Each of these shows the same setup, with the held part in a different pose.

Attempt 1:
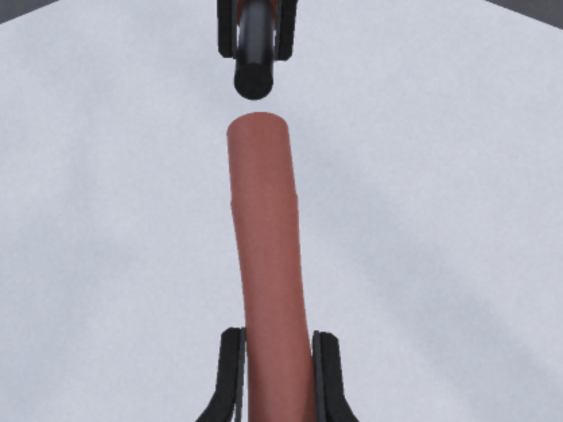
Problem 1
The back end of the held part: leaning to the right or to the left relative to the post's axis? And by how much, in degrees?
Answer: 7 deg right
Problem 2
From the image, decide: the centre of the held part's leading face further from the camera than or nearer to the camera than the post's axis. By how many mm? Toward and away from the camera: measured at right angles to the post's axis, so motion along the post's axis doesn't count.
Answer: 0.0 mm
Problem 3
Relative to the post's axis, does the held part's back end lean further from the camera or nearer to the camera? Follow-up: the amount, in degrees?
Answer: 19 deg further
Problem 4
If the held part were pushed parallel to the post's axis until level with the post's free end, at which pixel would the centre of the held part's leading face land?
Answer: (259, 82)
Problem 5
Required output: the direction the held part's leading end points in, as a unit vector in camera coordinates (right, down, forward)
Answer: [-0.08, -0.94, 0.32]

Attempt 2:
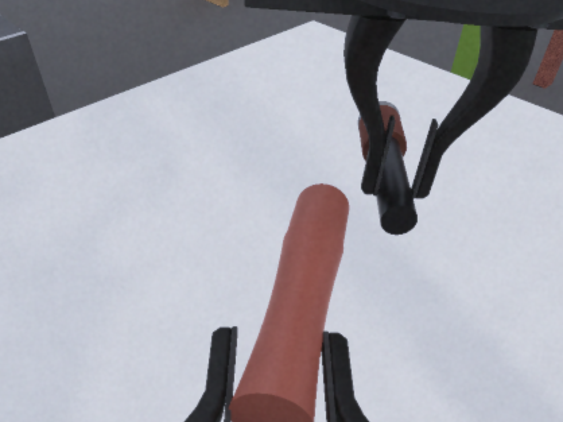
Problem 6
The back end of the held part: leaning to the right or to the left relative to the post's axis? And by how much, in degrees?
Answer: 8 deg left
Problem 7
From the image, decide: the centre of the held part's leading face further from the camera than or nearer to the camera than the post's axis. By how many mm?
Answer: 13.2 mm nearer
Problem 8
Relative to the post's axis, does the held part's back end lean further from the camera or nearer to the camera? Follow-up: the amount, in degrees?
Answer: 5 deg nearer
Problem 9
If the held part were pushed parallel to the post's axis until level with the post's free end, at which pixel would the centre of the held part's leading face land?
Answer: (322, 199)
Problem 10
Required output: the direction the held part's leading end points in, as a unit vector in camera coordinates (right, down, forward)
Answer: [0.22, -0.65, 0.73]

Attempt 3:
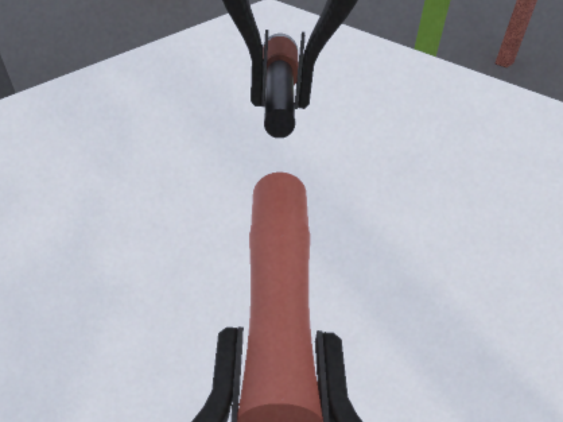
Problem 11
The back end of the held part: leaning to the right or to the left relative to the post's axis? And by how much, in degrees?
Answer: 0 deg
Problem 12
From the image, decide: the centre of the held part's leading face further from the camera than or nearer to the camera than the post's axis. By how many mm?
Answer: 0.0 mm
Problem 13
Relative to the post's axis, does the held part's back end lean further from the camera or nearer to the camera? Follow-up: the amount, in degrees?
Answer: 0 deg
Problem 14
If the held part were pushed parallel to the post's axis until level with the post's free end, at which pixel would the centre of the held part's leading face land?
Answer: (279, 124)
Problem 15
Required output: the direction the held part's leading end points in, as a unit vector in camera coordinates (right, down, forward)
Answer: [0.03, -0.71, 0.70]

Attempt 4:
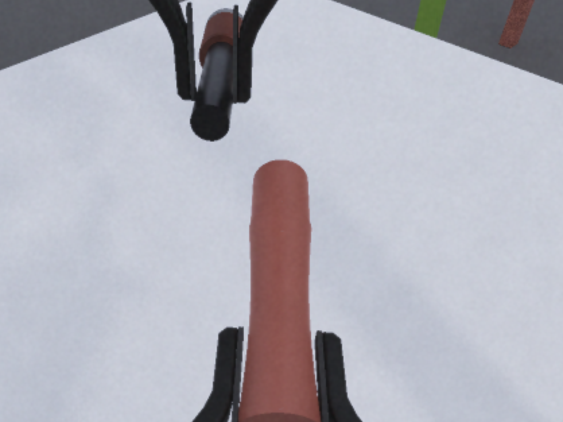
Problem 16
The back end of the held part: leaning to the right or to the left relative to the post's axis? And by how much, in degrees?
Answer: 0 deg
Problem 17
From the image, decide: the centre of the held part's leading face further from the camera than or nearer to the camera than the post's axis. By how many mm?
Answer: 11.7 mm further
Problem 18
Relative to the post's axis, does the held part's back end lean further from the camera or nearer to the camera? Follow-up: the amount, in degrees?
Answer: 3 deg further
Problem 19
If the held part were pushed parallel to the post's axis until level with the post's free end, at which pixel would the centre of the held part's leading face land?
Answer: (280, 163)
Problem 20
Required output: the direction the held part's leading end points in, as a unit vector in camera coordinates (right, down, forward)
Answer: [0.03, -0.77, 0.64]
